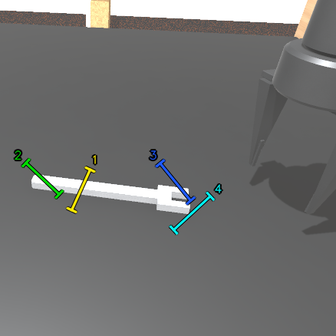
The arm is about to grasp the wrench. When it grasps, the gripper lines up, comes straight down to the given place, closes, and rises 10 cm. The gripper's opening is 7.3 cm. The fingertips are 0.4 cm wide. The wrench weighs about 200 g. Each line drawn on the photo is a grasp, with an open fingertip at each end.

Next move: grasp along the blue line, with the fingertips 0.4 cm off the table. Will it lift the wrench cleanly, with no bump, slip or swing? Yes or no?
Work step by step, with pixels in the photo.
Open fingertips: (160, 163) and (190, 200)
Way in: clear.
The fingers overlap it by 0.5 cm from their tips.
Width at the pads: 1.0 cm
Once gripped, the pads press on it about 15° from head-on.
Weight: about 200 g
Center of mass: (115, 191), 7.9 cm horizontally from the middle of where it's gripped
That's more twist than the pads can resist.
Answer: No
